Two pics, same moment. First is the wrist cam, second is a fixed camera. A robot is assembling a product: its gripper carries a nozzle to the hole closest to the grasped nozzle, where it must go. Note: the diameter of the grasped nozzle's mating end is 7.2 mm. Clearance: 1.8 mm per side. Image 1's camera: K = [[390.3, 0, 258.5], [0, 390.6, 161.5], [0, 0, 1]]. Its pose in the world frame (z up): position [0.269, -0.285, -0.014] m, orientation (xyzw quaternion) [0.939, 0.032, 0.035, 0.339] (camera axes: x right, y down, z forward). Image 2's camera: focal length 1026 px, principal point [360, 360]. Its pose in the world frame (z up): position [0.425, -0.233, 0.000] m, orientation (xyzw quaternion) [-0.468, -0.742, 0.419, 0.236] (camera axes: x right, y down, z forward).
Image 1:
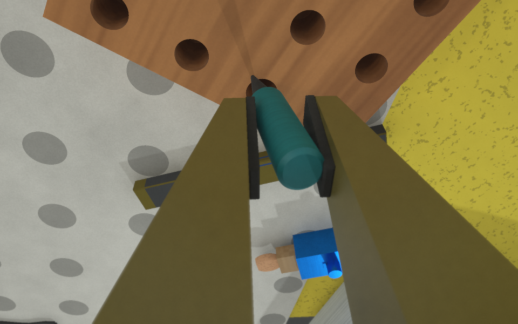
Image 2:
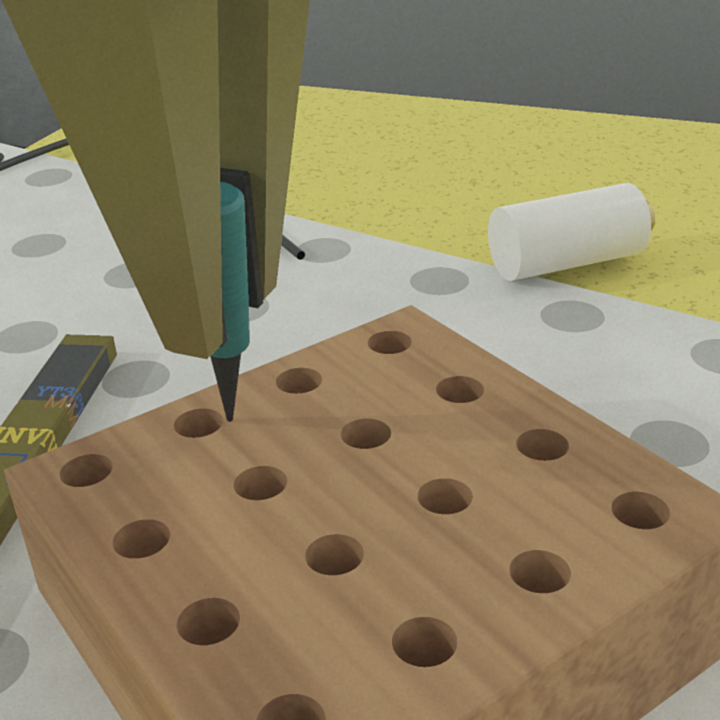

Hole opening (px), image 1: [261, 93]
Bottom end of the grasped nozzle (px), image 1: [252, 77]
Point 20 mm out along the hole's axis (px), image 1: [265, 126]
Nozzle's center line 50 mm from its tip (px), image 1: [291, 150]
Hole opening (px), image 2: [198, 422]
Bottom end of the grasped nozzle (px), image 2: [229, 419]
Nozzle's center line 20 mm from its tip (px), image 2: [225, 352]
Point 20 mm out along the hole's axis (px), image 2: [186, 345]
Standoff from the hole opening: 0 mm
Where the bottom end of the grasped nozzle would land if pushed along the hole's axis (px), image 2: [230, 420]
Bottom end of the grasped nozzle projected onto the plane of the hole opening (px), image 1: [252, 76]

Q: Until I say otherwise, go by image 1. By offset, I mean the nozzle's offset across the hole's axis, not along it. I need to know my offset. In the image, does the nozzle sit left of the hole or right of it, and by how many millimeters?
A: Left of it, 3 mm

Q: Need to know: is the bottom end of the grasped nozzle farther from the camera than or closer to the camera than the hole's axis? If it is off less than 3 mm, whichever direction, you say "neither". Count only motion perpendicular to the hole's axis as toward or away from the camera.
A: Closer

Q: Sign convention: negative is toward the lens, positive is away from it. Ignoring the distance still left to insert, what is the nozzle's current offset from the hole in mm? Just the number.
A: -6

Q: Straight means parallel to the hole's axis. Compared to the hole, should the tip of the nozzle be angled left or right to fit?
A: Right.

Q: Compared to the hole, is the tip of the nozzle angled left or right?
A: Left.

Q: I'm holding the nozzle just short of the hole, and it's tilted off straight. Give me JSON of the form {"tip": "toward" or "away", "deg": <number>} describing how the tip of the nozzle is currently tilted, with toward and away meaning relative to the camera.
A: {"tip": "away", "deg": 8}

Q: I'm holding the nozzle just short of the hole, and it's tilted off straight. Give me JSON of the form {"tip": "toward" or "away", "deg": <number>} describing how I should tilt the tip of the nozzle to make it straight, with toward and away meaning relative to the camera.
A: {"tip": "toward", "deg": 8}

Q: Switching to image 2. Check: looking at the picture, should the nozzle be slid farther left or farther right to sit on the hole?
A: Farther left

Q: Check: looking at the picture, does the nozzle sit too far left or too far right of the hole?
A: Too far right
